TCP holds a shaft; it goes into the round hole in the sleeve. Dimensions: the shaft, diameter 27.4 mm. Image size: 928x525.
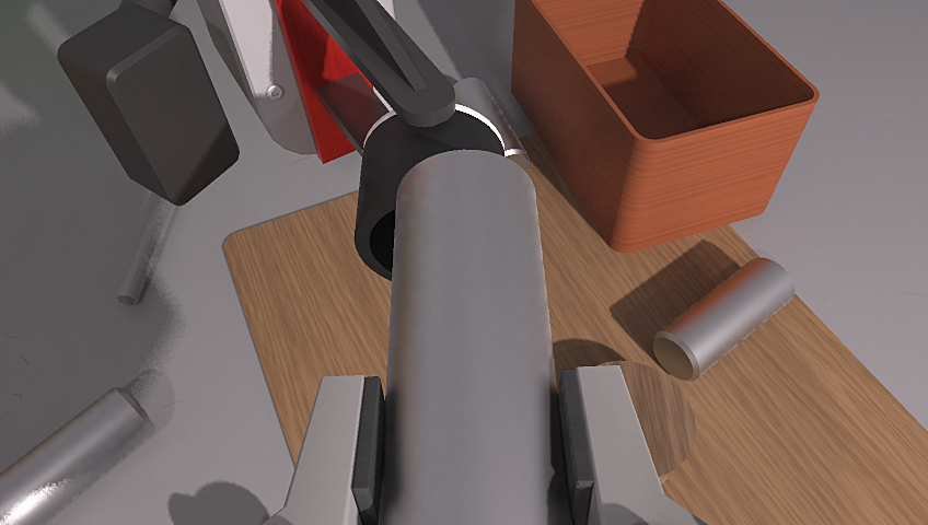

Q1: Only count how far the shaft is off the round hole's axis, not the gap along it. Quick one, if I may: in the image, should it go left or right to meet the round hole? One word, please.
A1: left

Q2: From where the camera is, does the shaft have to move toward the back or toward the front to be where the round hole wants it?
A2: back

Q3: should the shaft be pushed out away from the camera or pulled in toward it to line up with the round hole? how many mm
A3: pushed out away from the camera, 16.5 mm

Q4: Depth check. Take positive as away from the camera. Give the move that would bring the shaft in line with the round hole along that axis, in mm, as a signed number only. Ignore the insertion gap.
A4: +16.5
